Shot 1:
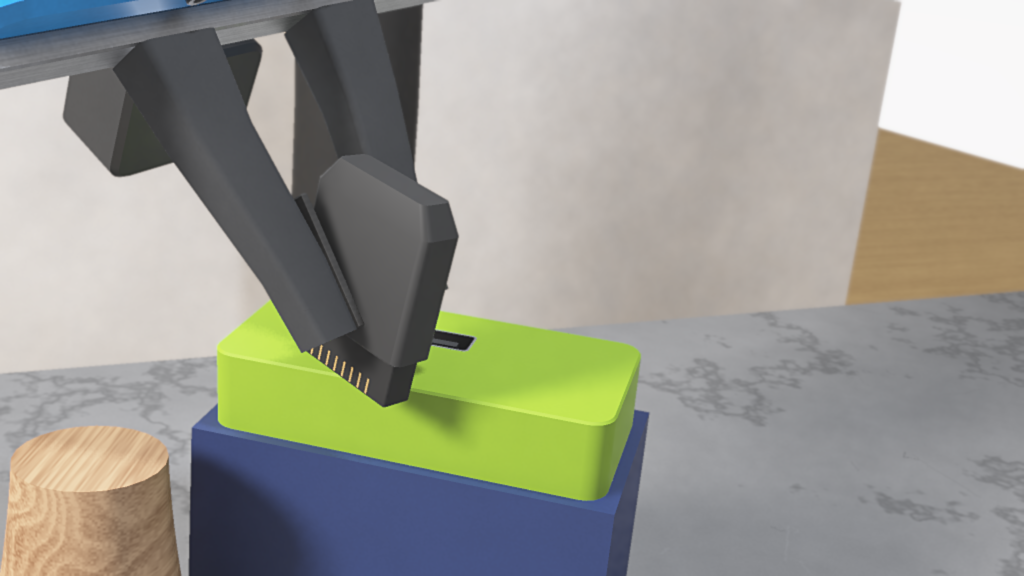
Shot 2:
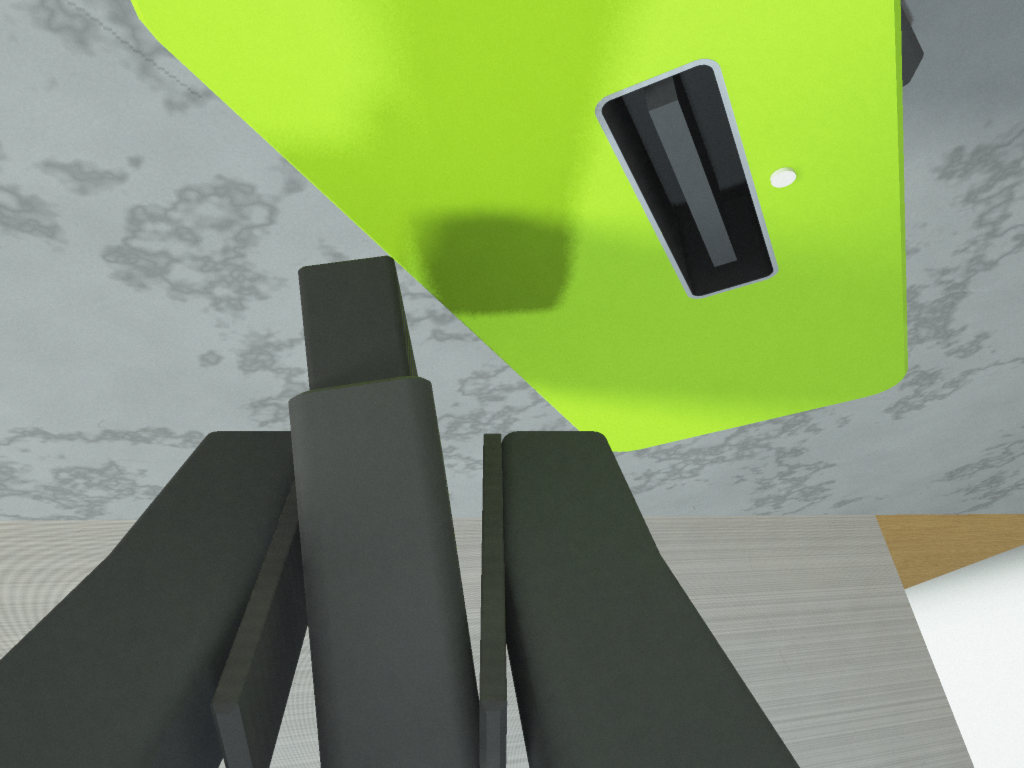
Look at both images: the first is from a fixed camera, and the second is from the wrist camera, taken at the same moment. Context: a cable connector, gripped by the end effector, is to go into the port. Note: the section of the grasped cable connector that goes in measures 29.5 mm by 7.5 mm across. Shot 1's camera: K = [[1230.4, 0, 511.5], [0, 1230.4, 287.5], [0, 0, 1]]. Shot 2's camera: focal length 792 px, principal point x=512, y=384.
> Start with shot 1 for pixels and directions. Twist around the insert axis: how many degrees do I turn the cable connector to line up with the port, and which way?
26.6°, counterclockwise
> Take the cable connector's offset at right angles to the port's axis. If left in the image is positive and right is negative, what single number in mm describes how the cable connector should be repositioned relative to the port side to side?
-13.3 mm
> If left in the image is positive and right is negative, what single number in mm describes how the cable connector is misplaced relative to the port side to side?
+13.3 mm
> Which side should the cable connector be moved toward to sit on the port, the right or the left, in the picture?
right
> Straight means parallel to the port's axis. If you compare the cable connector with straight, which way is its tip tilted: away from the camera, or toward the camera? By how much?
Away from the camera, 2.1 degrees
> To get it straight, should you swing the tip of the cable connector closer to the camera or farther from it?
closer
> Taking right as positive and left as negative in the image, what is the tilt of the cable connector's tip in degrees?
-9.8°
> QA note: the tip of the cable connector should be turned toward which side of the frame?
Right
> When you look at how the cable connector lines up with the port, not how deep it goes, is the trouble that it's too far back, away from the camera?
No
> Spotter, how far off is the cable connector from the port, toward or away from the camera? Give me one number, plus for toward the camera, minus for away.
+29.4 mm
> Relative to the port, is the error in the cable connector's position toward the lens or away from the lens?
Toward the lens
